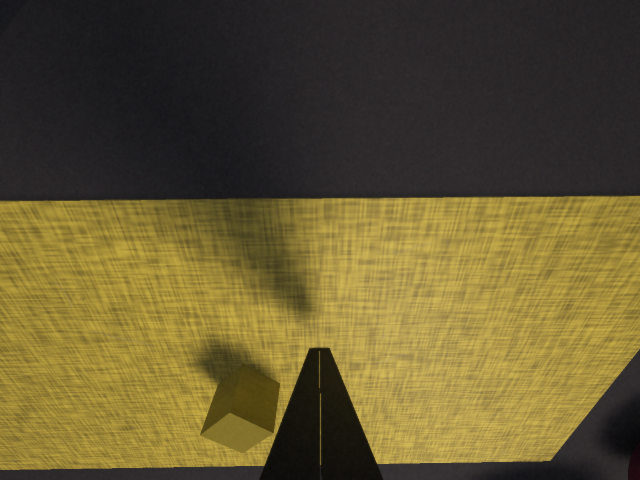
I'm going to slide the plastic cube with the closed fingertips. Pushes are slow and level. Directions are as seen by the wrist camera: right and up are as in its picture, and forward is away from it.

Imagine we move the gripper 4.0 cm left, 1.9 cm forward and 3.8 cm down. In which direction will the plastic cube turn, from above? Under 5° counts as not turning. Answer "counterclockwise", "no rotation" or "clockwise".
no rotation

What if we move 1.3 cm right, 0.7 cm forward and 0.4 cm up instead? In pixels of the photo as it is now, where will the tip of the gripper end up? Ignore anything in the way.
(345, 340)

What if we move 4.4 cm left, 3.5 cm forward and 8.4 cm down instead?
(249, 465)

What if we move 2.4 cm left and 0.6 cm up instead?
(271, 341)
